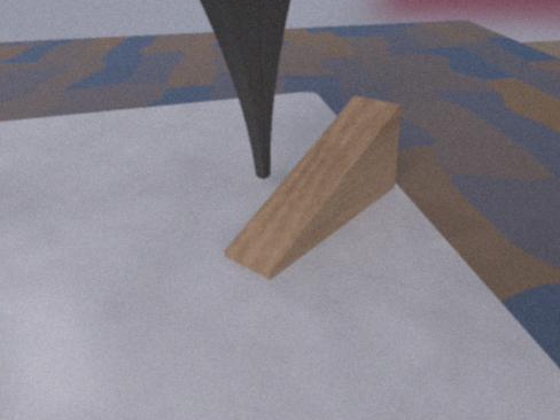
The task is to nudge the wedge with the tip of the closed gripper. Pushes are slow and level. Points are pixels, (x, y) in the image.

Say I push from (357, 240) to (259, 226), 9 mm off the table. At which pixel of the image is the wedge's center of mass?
(336, 178)

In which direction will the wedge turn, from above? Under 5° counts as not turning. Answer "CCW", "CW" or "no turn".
CW
